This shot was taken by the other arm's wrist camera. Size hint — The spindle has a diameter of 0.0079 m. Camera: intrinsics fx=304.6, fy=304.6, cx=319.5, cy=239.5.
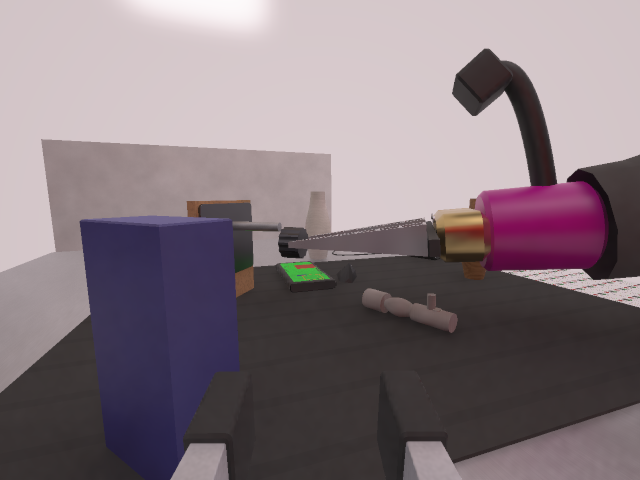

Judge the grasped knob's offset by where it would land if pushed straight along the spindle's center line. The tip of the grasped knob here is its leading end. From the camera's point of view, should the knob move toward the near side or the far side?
Toward the near side.
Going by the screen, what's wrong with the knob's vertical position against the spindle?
It's low
